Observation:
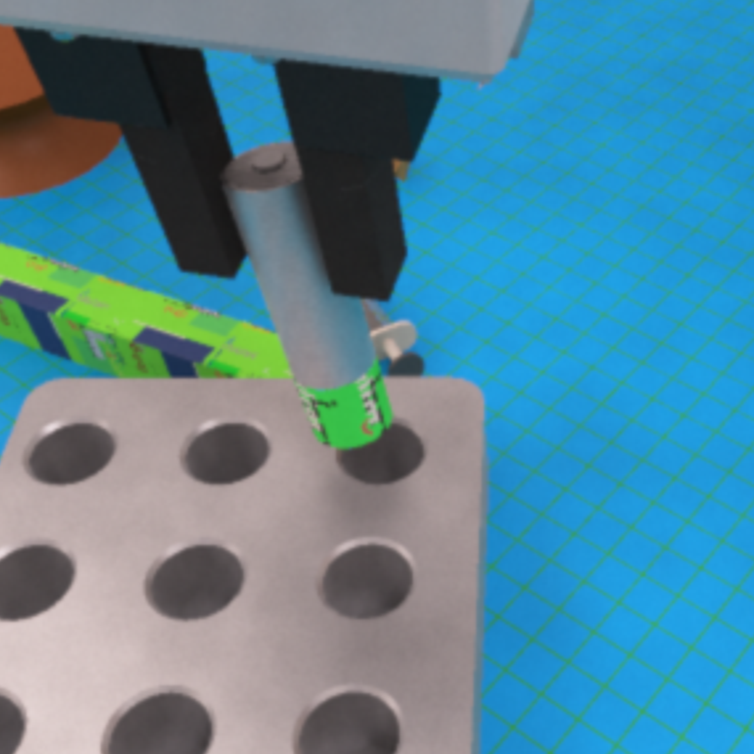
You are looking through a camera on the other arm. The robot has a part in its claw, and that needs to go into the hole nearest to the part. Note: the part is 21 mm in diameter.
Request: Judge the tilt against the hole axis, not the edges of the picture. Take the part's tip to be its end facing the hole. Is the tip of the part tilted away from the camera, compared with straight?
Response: No
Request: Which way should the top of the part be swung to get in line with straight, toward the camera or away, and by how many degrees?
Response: Toward the camera, 7.3°
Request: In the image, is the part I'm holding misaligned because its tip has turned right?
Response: Yes
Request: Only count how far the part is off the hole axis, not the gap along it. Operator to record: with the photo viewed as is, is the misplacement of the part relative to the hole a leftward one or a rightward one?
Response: Leftward
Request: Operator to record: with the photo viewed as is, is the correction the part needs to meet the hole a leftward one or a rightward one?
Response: Rightward
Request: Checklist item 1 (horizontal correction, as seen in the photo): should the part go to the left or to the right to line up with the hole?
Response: Right
